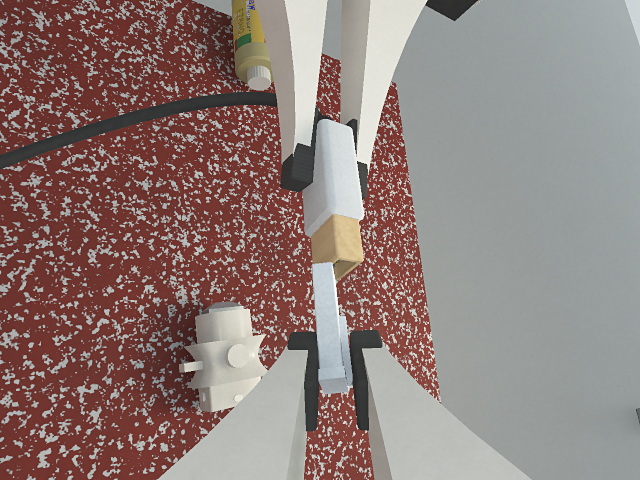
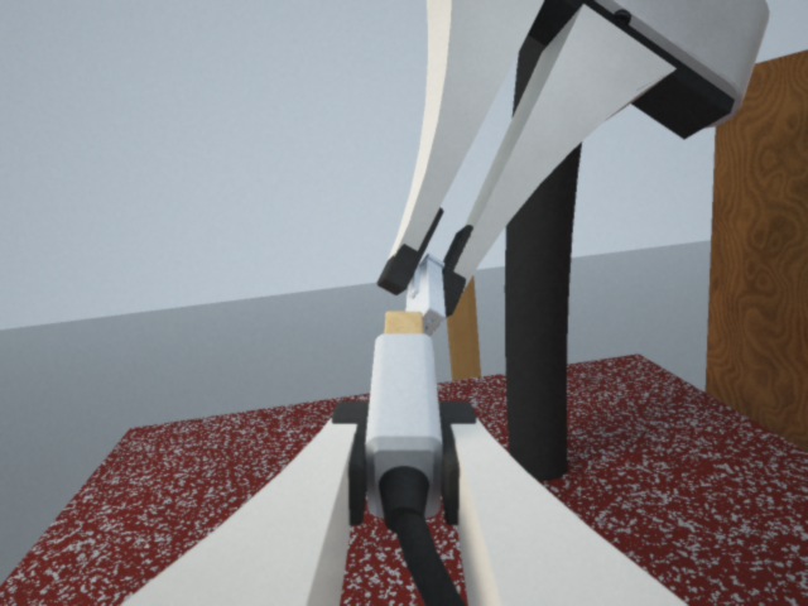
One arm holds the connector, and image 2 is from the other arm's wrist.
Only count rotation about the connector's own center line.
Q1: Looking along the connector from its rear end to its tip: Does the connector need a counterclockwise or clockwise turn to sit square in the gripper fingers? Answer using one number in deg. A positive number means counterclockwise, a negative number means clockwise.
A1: -4
